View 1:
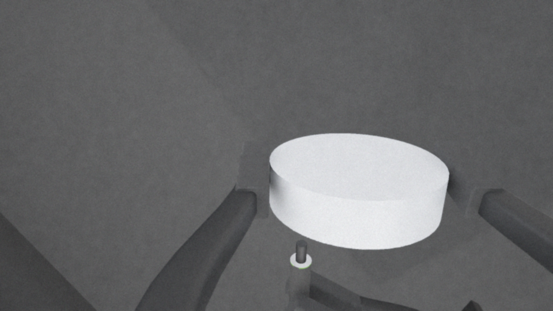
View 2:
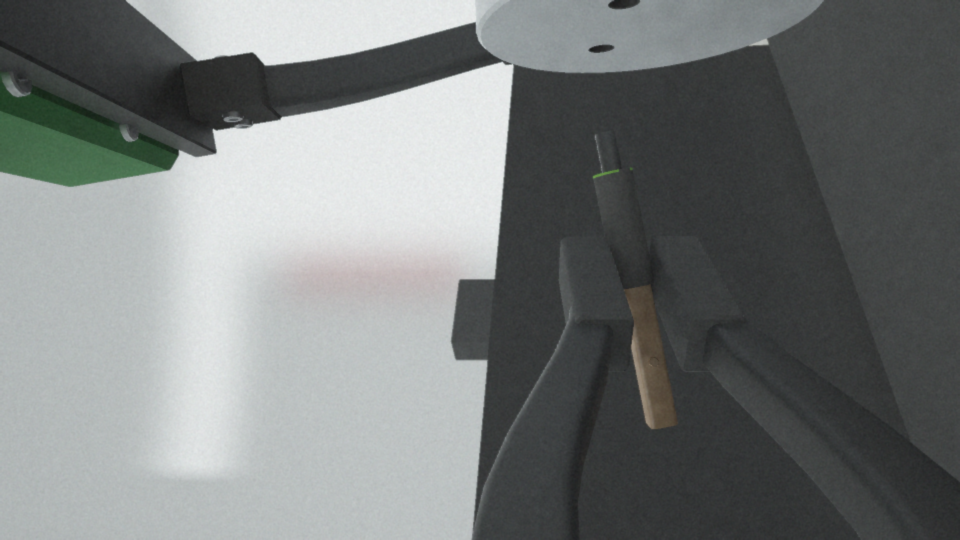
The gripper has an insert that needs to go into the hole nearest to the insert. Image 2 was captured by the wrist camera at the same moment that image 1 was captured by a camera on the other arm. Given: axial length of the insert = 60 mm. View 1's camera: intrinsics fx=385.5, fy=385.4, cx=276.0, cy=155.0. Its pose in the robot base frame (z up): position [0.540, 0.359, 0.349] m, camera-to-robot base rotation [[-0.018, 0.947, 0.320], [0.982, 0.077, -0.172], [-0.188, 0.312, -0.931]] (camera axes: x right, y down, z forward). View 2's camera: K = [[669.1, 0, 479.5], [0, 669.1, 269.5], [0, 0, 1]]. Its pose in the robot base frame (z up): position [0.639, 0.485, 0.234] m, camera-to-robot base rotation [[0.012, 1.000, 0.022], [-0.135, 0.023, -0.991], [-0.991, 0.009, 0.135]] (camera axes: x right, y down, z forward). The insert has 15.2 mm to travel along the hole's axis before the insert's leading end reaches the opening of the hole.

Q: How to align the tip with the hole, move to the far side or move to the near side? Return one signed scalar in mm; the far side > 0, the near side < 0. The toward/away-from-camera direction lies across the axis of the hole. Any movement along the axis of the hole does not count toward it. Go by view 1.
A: -0.6
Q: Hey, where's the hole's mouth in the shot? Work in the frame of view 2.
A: (601, 48)
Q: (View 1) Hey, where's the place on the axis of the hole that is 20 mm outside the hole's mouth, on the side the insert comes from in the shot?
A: (317, 256)
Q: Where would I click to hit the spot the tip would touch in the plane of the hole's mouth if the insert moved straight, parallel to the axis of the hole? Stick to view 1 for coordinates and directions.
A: (303, 206)
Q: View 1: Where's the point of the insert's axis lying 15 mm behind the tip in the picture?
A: (300, 273)
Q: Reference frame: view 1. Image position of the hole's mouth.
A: (319, 208)
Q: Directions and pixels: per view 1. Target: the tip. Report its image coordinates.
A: (301, 243)
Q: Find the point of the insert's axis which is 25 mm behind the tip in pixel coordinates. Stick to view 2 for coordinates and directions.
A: (628, 254)
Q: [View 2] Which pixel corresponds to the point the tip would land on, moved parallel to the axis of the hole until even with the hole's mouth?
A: (600, 57)
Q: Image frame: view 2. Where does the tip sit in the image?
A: (604, 133)
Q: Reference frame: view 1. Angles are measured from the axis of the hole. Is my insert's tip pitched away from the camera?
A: No.
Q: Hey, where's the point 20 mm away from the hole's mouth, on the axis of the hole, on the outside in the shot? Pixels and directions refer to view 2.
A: (607, 152)
